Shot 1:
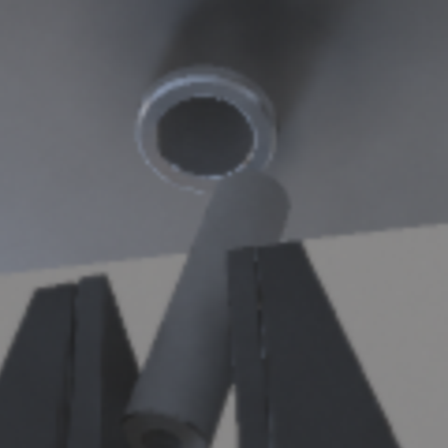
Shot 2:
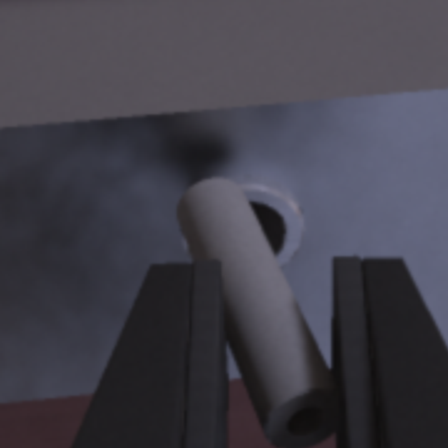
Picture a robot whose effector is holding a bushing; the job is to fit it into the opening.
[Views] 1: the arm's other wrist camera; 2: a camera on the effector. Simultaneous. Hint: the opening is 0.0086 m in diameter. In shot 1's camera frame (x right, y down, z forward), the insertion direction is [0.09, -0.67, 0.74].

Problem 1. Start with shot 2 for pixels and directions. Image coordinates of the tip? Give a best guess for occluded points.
(211, 207)
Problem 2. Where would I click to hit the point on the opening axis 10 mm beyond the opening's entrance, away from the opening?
(255, 301)
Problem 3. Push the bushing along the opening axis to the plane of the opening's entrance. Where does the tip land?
(209, 194)
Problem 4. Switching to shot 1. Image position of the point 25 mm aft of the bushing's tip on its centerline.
(177, 402)
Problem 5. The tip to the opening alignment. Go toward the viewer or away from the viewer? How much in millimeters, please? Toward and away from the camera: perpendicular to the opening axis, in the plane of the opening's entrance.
toward, 4.5 mm
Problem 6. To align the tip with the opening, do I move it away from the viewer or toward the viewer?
toward
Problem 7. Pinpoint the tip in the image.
(252, 200)
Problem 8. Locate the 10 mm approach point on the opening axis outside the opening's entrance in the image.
(195, 208)
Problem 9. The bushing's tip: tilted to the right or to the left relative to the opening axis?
right
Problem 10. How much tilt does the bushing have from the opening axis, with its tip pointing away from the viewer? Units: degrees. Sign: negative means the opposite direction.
-2
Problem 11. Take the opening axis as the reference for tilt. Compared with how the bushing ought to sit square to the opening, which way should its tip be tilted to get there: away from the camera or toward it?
Away from the camera
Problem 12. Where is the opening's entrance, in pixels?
(205, 138)
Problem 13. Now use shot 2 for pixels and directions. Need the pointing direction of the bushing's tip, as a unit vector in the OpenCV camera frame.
[-0.30, -0.63, 0.71]
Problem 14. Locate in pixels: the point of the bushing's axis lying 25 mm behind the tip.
(290, 385)
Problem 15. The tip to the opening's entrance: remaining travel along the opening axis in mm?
2.2 mm
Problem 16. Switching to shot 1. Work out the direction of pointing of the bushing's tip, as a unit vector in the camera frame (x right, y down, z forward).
[0.26, -0.67, 0.70]
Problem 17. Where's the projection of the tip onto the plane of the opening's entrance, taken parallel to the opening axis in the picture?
(253, 185)
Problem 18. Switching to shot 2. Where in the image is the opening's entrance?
(244, 236)
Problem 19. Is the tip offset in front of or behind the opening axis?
in front
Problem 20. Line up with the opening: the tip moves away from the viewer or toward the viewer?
away
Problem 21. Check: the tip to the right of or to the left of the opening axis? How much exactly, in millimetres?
left, 2.8 mm
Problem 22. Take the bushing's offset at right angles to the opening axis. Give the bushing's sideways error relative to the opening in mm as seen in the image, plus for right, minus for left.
-2.8 mm
